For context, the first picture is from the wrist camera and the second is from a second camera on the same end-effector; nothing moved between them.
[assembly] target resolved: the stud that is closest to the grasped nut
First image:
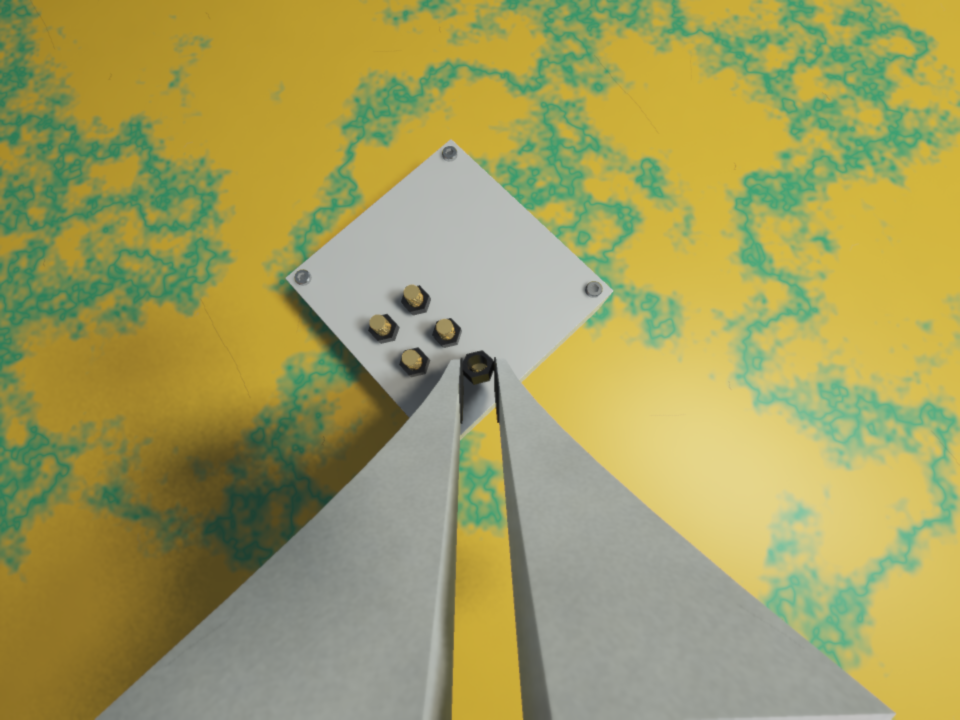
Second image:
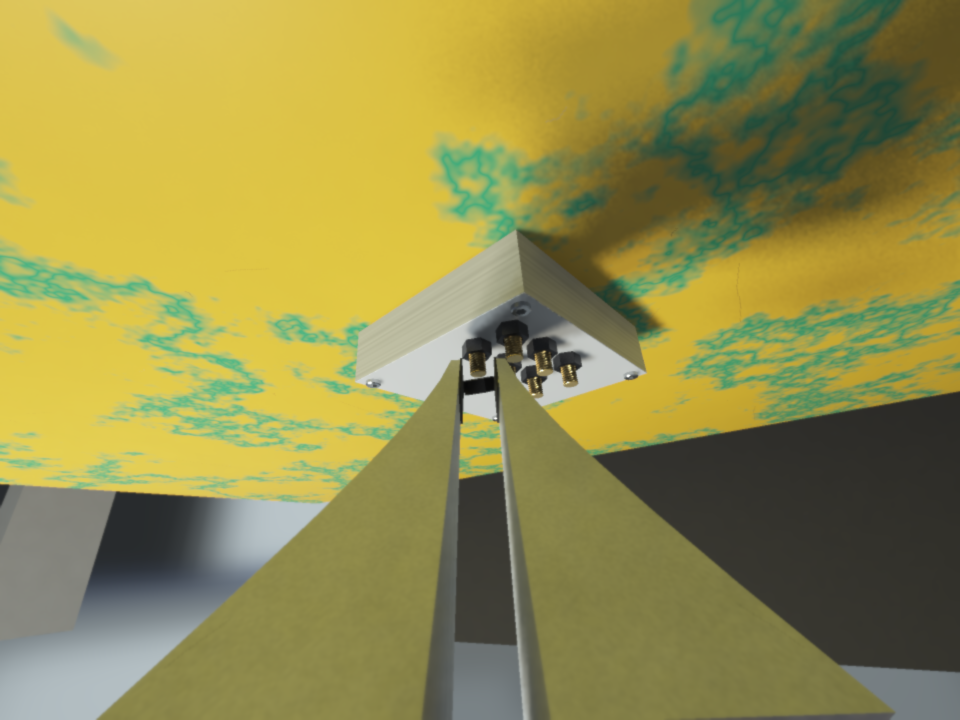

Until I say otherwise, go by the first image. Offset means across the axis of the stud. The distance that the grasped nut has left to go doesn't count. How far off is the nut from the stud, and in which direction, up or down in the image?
3.8 mm down
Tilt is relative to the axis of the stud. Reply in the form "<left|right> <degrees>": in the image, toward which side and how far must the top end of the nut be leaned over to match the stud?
right 6.3
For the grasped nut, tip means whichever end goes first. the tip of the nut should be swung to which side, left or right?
left
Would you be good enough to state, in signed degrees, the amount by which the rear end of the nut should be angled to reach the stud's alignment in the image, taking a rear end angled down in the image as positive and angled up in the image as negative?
+22.6°
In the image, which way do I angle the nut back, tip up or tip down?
Tip up
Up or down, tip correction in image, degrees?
Up 22.6°
